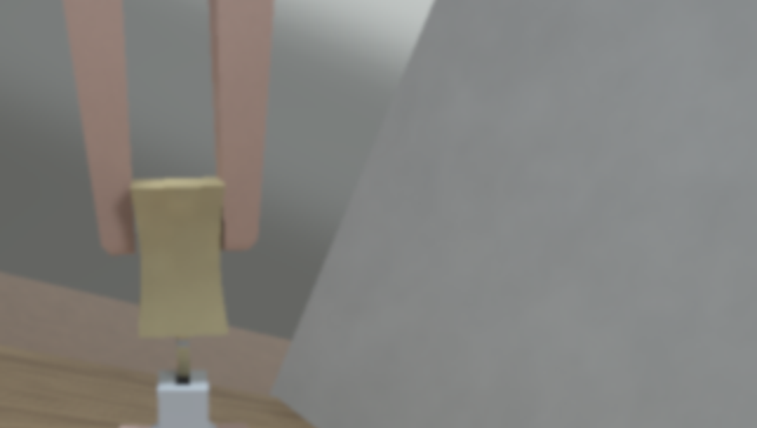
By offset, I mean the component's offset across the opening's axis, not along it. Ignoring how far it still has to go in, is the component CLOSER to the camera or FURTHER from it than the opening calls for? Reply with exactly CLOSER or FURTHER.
FURTHER
